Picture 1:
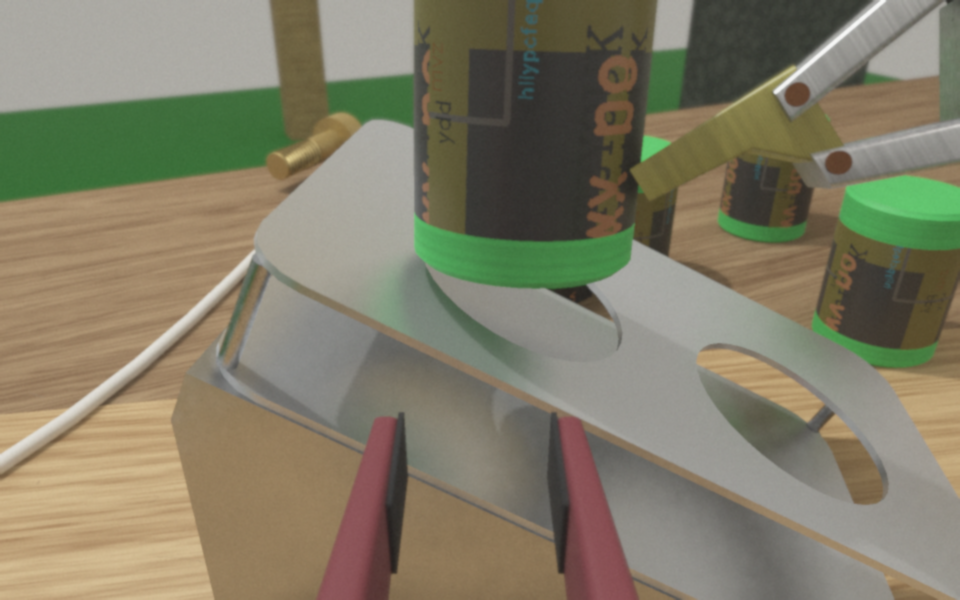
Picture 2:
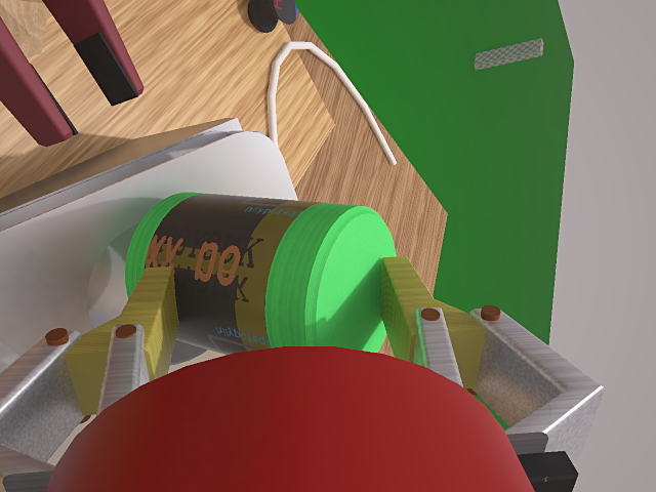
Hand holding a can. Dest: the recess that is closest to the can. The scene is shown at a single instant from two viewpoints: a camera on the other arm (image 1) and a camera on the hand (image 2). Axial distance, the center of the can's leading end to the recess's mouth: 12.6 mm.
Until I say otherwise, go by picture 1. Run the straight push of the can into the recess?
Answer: Not yet. Swing the can's back end 25.6° right and 5.4° towards the camera, pivoting on its leading end. Move the can 4.3 mm right and 13.0 mm away from the camera. Then slide it straight in.
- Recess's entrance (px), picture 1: (524, 284)
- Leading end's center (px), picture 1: (521, 255)
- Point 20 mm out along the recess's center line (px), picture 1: (560, 222)
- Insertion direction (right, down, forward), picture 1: [-0.42, 0.77, 0.48]
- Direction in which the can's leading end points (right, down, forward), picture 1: [-0.03, 0.94, 0.34]
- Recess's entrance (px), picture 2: (171, 292)
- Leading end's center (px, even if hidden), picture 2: (183, 264)
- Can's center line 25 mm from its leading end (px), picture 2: (236, 274)
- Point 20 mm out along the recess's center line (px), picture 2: (187, 307)
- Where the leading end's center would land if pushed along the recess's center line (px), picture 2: (173, 257)
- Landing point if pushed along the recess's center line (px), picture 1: (498, 296)
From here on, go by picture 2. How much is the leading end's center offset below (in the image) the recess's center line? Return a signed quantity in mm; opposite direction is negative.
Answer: -13.6
